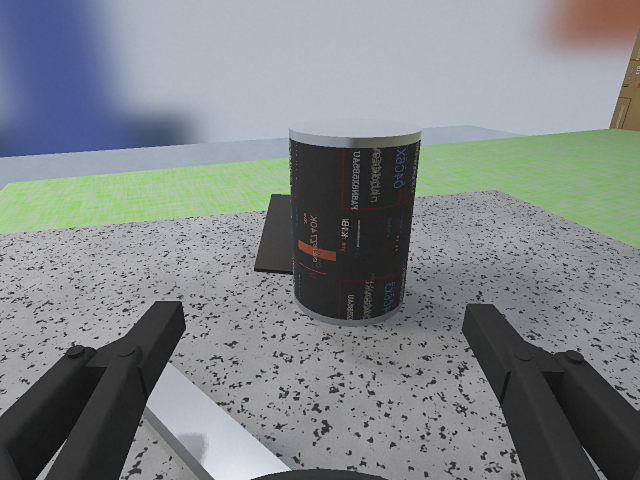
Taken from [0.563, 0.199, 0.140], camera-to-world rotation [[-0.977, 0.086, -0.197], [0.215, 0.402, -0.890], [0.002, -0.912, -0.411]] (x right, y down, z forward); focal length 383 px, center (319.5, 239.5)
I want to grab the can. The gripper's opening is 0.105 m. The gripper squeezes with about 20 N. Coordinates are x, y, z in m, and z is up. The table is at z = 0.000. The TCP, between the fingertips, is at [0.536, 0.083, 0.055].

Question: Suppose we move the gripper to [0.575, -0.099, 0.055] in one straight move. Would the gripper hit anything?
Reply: Yes

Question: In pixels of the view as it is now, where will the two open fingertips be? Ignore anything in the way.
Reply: [155, 186] and [290, 187]

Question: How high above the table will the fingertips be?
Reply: 0.055 m
